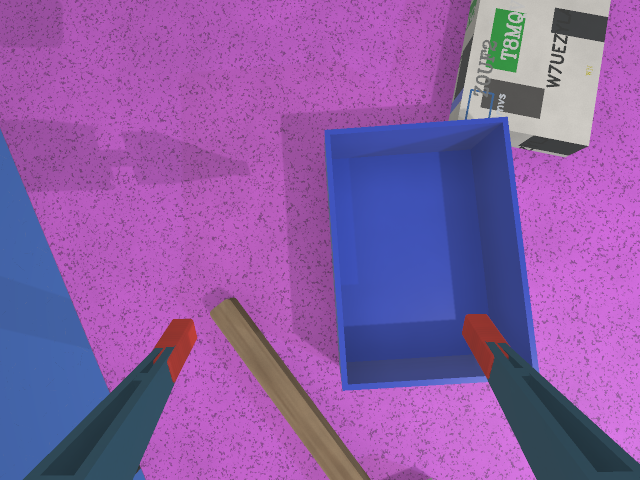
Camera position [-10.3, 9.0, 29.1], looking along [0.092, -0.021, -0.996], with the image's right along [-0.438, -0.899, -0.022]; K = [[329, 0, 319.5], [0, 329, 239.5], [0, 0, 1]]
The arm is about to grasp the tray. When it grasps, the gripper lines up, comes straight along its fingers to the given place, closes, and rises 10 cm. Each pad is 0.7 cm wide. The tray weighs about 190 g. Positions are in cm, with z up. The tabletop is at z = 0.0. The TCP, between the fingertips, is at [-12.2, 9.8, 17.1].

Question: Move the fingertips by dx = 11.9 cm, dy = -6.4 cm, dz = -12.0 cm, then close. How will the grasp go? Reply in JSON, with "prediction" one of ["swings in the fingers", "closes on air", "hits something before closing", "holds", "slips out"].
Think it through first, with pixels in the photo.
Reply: Open fingertips: [270, 120] and [397, 116]
Their height above the table: 5.0 cm
Way in: a finger hits the tray at [408, 123].
Answer: {"prediction": "hits something before closing"}

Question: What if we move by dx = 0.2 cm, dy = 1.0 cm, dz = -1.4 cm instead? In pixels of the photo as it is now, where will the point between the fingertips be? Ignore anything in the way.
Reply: [302, 327]

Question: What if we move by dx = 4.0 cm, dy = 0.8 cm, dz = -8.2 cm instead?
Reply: [288, 249]

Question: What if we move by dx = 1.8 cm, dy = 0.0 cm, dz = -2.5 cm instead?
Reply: [310, 279]

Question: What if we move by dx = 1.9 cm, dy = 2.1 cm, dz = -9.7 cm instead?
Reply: [287, 289]

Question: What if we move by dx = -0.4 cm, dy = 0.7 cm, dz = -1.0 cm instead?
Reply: [316, 339]

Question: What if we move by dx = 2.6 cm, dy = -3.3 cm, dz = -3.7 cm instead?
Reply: [364, 232]

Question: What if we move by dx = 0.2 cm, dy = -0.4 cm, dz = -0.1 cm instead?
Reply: [335, 317]
